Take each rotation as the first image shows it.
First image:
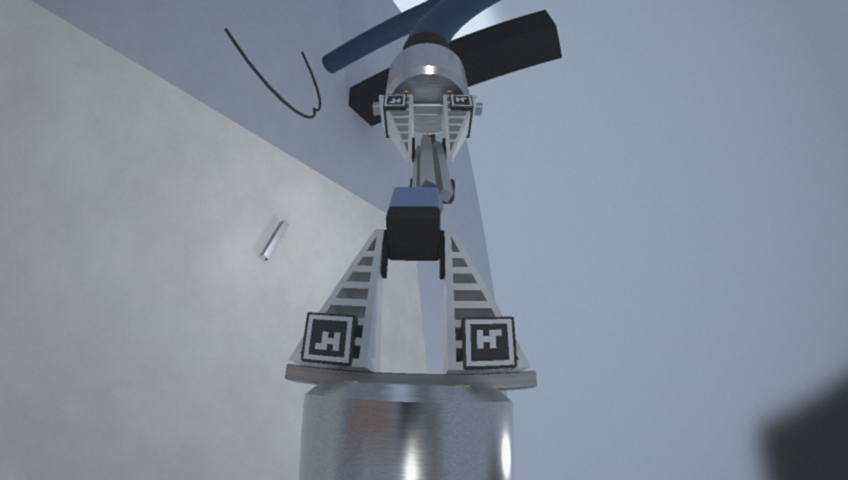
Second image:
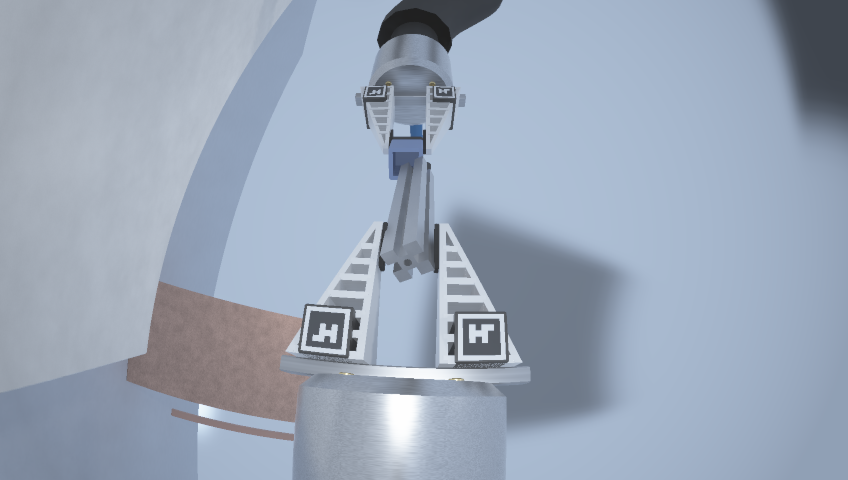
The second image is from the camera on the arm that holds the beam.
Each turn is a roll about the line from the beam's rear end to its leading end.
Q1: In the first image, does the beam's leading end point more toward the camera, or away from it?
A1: Toward
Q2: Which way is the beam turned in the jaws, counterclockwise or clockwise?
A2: Clockwise
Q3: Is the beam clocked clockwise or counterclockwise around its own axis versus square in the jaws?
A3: Clockwise
